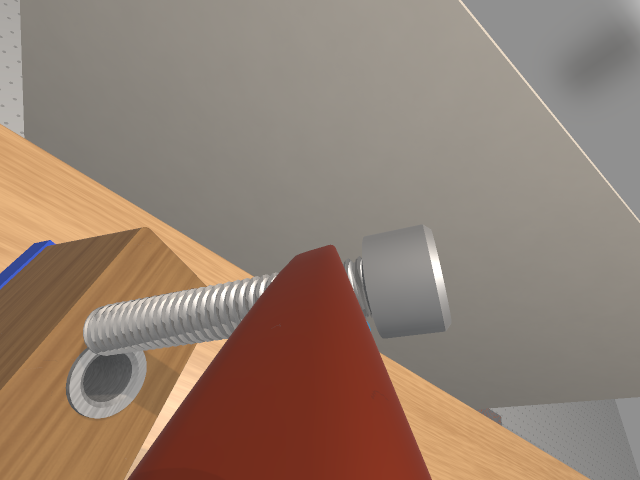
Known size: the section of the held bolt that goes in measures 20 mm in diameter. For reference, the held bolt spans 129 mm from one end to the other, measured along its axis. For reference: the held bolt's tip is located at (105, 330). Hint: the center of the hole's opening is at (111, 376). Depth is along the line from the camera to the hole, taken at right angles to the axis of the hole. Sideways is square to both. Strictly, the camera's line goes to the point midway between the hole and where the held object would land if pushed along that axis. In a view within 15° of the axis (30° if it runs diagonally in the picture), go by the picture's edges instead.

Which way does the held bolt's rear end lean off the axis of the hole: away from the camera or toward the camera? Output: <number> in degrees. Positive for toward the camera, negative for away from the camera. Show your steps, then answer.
Leading end at (105, 330)
50 mm back along its center line: (211, 312)
If it were straight, that would be at (194, 332)
The difference has a component of 14.7 px away from the camera
At about 2.24 px/mm, that's 14.7 / 2.24 = 6.6 mm
Its rear end leans asin(6.6 / 50) = 8° that way, so its leading end points toward the camera
Answer: -8
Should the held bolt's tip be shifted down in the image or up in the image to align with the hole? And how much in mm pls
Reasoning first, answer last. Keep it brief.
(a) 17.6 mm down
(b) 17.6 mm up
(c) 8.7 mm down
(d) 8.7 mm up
Leading end at (105, 330), hole at (111, 376)
Gap along the axis ≈ 13.8 mm
Pushed straight in, it lands at (86, 329)
Its miss has a component of 45.2 px up in the image
Scale that way ≈ 2.57 px/mm
Offset = 45.2 / 2.57 = 17.6 mm
Answer: a
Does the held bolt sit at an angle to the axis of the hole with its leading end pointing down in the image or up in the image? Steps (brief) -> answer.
Leading end at (105, 330)
50 mm back along its center line: (211, 312)
If it were straight, that would be at (194, 332)
The difference has a component of 23.5 px up in the image
At about 3.03 px/mm, that's 23.5 / 3.03 = 7.8 mm
Its rear end leans asin(7.8 / 50) = 9° that way, so its leading end points down in the image
Answer: down
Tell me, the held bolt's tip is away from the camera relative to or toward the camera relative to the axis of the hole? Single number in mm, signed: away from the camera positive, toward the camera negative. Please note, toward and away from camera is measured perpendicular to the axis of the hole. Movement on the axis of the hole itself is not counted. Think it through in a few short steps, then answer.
Leading end at (105, 330), hole at (111, 376)
Gap along the axis ≈ 13.8 mm
Pushed straight in, it lands at (86, 329)
Its miss has a component of 39.2 px toward the camera
Scale that way ≈ 2.34 px/mm
Offset = 39.2 / 2.34 = 16.8 mm
Answer: -16.8
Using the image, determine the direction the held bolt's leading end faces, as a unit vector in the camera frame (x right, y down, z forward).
[-0.94, 0.20, 0.29]
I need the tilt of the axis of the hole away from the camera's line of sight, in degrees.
32°
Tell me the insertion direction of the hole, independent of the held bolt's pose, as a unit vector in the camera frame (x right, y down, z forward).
[-0.88, 0.11, 0.46]
